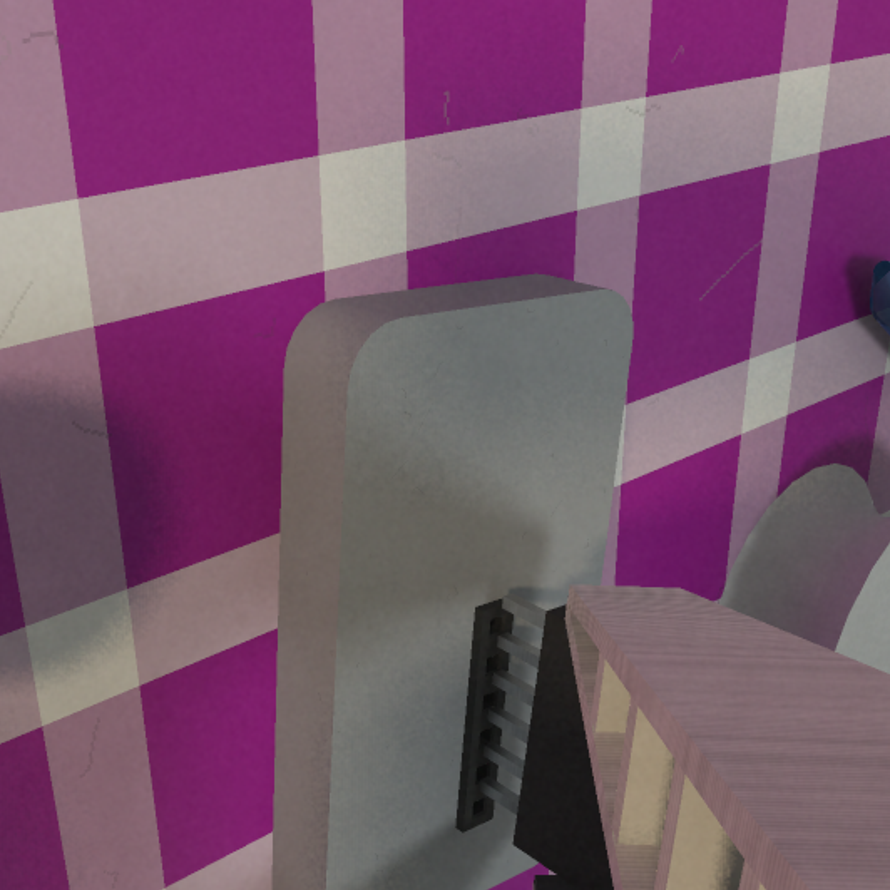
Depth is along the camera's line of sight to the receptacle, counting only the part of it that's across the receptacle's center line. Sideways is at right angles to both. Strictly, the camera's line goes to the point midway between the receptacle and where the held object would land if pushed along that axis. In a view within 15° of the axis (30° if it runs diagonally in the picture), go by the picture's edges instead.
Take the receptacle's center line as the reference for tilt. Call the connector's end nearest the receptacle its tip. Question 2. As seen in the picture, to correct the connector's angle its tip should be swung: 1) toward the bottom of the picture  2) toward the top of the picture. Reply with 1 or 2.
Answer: 1

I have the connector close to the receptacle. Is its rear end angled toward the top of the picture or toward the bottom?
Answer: Bottom

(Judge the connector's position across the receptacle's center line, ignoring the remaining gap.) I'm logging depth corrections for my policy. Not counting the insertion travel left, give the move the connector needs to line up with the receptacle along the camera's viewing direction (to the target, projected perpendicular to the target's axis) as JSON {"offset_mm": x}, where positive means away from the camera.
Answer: {"offset_mm": 2.2}

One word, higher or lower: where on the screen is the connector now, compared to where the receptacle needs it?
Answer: higher

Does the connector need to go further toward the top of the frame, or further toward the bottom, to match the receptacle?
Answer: Further toward the bottom
